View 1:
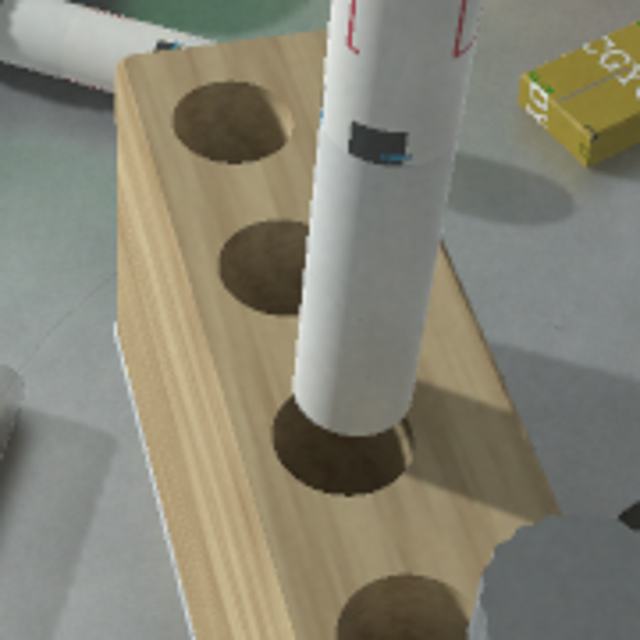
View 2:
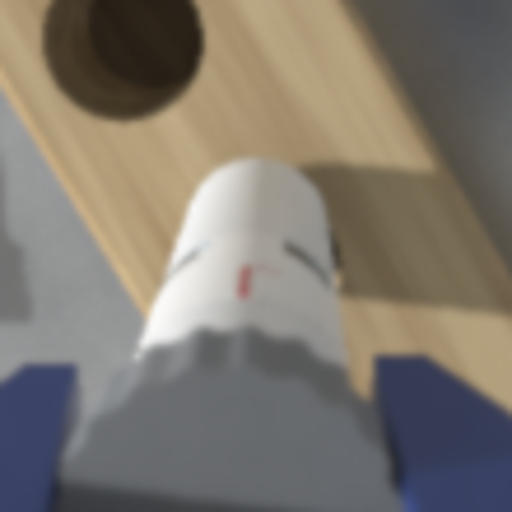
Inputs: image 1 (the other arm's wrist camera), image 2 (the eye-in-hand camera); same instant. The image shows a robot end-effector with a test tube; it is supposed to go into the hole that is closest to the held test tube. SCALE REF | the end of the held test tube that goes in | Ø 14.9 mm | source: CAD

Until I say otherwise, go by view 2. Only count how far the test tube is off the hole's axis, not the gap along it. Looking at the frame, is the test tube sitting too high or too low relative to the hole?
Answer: Too high

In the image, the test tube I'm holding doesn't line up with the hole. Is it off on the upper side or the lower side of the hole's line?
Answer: upper
